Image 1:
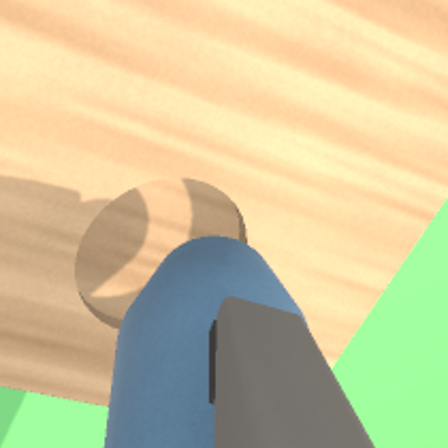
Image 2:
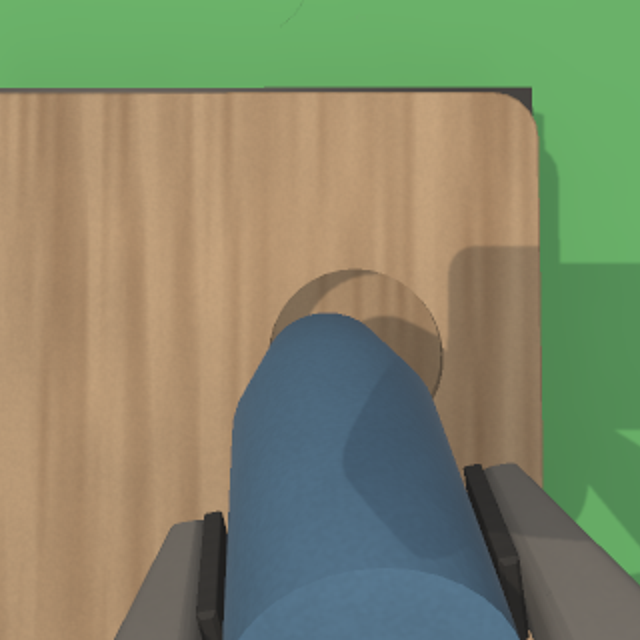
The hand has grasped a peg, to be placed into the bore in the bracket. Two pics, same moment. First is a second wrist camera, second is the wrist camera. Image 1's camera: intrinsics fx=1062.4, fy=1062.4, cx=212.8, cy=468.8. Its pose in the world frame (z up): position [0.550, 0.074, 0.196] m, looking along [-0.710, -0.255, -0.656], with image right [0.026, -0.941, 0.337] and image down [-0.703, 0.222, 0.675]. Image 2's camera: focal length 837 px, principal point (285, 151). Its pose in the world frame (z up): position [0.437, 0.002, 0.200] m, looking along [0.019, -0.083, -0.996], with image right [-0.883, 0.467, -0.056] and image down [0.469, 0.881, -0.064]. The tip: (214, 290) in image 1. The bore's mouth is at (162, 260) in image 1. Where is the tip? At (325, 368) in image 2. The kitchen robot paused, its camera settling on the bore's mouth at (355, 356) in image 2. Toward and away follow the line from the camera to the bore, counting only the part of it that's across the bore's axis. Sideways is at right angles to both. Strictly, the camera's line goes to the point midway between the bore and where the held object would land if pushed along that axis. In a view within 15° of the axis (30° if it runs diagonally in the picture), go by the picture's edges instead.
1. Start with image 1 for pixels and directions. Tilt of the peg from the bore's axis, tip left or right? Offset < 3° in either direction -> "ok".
Right
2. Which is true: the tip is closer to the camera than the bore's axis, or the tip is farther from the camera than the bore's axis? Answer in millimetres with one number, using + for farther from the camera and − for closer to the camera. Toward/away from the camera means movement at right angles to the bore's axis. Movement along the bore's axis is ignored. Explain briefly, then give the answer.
Tip at (214, 290), bore at (162, 260)
Gap along the axis ≈ 16.4 mm
Pushed straight in, it lands at (181, 236)
Its miss has a component of 10.9 px closer to the camera
Scale that way ≈ 4.73 px/mm
Offset = 10.9 / 4.73 = 2.3 mm
Final answer: -2.3
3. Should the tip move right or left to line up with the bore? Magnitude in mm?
Left, 4.8 mm
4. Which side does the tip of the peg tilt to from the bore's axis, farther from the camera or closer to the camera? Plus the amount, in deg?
Farther, 13°
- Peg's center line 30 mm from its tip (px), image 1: (214, 404)
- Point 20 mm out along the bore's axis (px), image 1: (201, 328)
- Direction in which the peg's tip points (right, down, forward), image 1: [0.00, -0.65, 0.76]
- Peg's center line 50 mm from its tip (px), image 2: (364, 625)
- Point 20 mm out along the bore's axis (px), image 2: (359, 379)
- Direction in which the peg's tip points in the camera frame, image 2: [-0.03, -0.28, 0.96]
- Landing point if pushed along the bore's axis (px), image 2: (326, 350)
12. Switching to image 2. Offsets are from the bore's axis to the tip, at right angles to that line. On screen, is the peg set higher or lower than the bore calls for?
higher
